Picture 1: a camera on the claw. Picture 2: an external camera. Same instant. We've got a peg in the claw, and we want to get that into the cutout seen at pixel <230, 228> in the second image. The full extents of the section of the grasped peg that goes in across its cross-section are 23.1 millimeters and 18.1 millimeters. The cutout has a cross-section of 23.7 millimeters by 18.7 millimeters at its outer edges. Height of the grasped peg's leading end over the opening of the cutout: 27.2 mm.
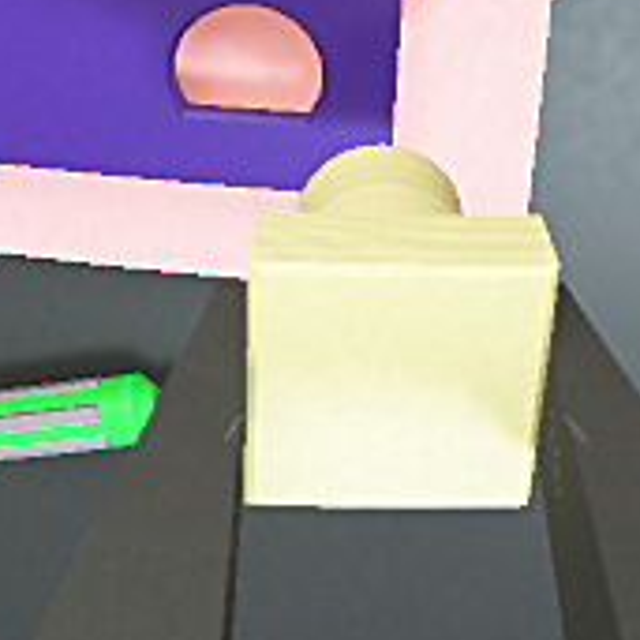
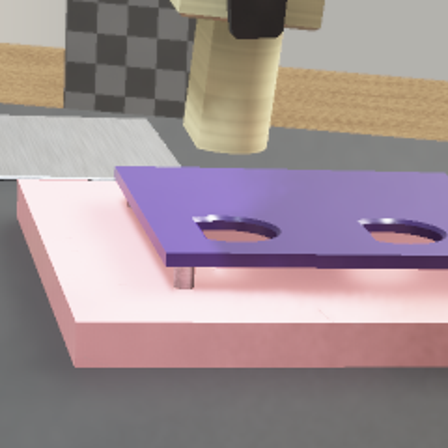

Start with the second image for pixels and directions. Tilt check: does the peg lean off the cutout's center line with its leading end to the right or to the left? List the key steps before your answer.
Leading end at [217, 138]
20 mm back along its center line: [229, 54]
If it were straight, that would be at [222, 53]
The difference has a component of 7.3 px to the right
At about 4.35 px/mm, that's 7.3 / 4.35 = 1.7 mm
Its back end leans asin(1.7 / 20) = 5° that way, so its leading end points to the left
Answer: left
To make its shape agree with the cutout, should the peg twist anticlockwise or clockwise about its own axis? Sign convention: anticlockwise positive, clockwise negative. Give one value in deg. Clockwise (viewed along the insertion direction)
-1
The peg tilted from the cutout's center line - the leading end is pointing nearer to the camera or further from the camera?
further
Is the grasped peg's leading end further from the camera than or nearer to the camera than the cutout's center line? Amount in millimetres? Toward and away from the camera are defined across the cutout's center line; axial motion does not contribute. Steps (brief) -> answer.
The second image: leading end at [217, 138], cutout at [230, 228]
The first image: leading end at [379, 220], cutout at [246, 77]
Let g be the gap along the axis, d the offset away from the second image's camera, and s the offset to the right in the second image
s ≈ -4.1 mm
In the second image it looks 20.6 mm out along the axis: 0.97 g + 0.24 d = 20.6
In the first image it looks 23.6 mm across the axis (right is positive): -1.0 d - 0.06 s = 23.6
Solving: g = 27.0 mm, d = -23.4 mm
Answer: 23.4 mm nearer
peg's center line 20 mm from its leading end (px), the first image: [386, 289]
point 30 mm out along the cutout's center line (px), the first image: [219, 164]
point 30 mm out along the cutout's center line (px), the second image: [236, 108]
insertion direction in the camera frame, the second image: [-0.08, 0.93, 0.36]
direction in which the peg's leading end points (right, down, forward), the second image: [-0.16, 0.90, 0.40]
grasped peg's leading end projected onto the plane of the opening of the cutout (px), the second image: [211, 251]
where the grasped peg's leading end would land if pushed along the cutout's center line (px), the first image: [384, 135]
